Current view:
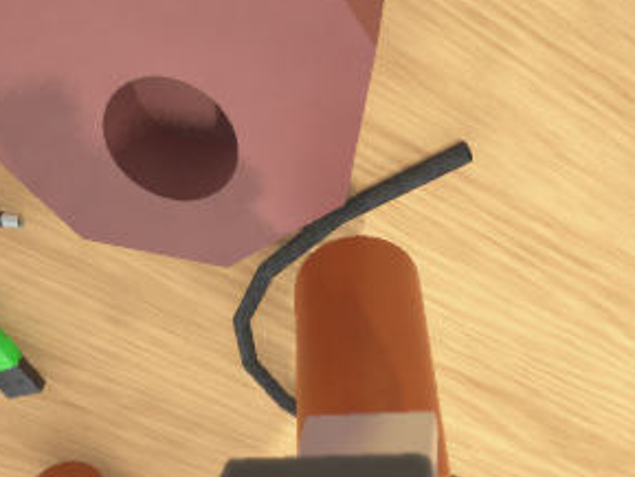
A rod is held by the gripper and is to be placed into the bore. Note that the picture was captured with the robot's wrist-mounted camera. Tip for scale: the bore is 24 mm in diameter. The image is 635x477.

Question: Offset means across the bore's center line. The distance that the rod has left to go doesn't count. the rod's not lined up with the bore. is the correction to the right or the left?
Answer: to the left
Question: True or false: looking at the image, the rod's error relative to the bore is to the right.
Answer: True
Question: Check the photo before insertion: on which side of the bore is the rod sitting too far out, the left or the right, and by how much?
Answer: The right, 38.7 mm
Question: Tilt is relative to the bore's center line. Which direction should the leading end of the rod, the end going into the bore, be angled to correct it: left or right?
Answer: right
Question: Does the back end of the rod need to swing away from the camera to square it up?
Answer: Yes
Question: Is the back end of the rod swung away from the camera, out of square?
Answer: No
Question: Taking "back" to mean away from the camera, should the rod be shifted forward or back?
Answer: forward
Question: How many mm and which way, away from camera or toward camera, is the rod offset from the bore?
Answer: 12.3 mm away from the camera.
